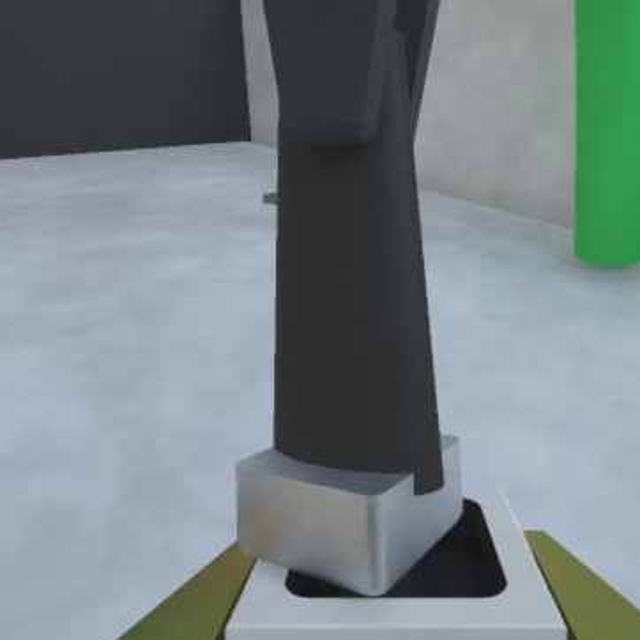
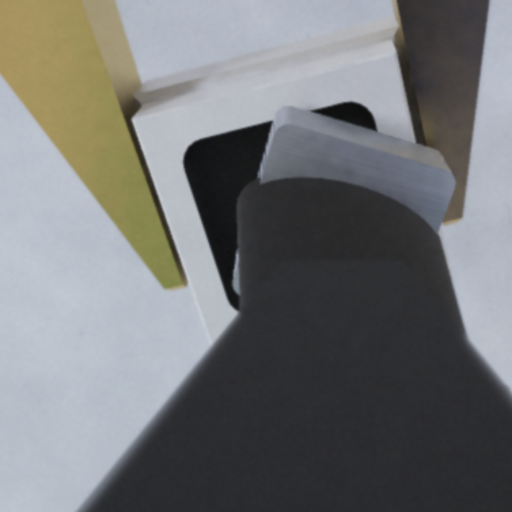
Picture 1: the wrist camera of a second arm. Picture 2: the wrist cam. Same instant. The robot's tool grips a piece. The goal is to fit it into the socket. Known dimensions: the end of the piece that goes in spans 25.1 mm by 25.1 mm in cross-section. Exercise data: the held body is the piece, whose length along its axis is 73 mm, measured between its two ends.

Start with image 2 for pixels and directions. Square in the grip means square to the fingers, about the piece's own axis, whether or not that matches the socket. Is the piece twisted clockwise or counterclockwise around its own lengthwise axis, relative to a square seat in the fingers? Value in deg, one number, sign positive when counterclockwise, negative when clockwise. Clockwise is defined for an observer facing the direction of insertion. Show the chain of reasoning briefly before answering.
Across its tip, its midline runs from [259, 185] to [413, 228]
Square in the fingers, that would run from [256, 208] to [417, 205]
So it's rolled about 17° clockwise
Answer: -17

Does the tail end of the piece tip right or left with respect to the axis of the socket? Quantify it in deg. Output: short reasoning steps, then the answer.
Tip at [337, 207]
20 mm back along its center line: [345, 255]
If it were straight, that would be at [339, 255]
The difference has a component of 6.0 px right
At about 7.77 px/mm, that's 6.0 / 7.77 = 0.8 mm
Its tail end leans asin(0.8 / 20) = 2° that way, so its tip points left
Answer: 2° right

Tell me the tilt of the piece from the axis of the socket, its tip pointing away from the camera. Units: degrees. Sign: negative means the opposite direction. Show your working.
Tip at [337, 207]
20 mm back along its center line: [345, 255]
If it were straight, that would be at [339, 255]
The difference has a component of 0.3 px closer to the camera
At about 7.31 px/mm, that's 0.3 / 7.31 = 0.0 mm
Its tail end leans asin(0.0 / 20) = 0° that way
Answer: 0

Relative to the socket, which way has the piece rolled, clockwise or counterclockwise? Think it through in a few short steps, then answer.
Across its tip, its midline runs from [259, 185] to [413, 228]
Matched to the socket, that would run from [259, 227] to [416, 187]
So it's rolled about 31° clockwise
Answer: clockwise

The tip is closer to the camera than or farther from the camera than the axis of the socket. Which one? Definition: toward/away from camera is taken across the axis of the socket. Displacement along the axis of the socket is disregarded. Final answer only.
closer
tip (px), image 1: [355, 533]
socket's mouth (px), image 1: [396, 538]
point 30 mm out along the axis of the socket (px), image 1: [396, 335]
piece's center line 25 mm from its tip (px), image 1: [349, 364]
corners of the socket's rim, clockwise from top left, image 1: [314, 497], [477, 497], [513, 598], [278, 598]
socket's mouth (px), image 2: [297, 213]
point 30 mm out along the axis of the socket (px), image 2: [291, 293]
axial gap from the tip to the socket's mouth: 0.7 mm
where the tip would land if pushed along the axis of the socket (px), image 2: [337, 205]
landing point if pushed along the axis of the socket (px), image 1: [355, 537]
